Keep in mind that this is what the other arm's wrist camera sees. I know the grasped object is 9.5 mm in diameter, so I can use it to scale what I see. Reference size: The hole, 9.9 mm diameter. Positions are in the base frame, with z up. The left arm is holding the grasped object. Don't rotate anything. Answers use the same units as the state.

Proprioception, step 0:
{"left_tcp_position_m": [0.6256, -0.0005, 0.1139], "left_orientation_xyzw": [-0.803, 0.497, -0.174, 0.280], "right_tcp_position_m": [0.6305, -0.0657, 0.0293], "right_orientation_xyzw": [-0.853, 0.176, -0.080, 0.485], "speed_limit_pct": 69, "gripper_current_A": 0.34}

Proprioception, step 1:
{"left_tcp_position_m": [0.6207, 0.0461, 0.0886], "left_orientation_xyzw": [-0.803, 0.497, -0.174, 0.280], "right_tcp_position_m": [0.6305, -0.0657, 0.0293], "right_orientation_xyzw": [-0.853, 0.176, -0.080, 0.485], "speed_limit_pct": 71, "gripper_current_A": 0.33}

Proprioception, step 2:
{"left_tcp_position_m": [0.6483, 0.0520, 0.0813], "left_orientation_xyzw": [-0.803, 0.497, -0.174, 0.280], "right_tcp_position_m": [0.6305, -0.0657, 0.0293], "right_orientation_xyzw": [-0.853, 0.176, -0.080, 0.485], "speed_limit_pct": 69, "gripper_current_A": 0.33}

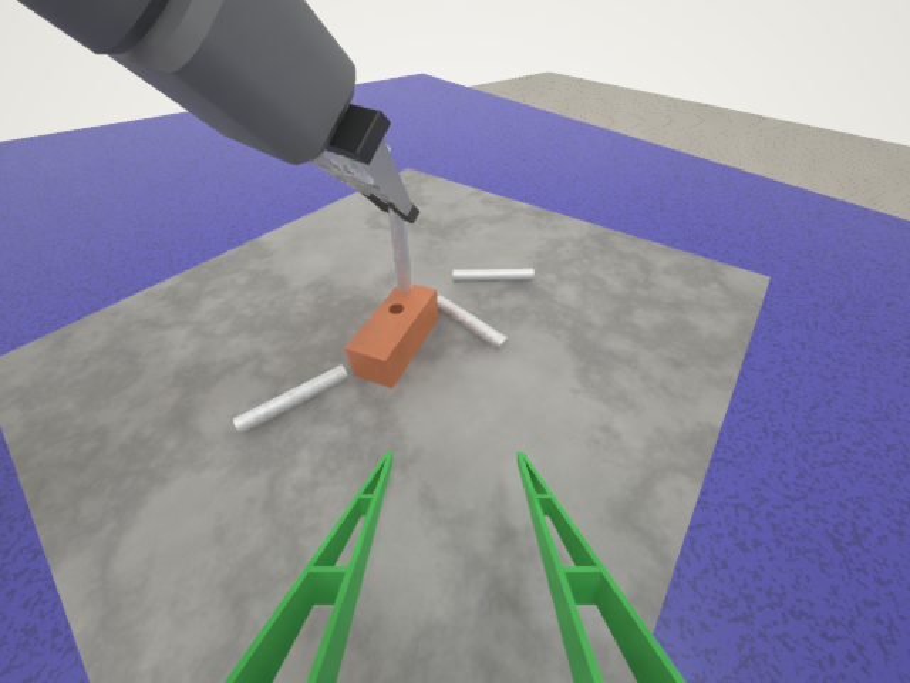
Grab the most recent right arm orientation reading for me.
[-0.853, 0.176, -0.080, 0.485]
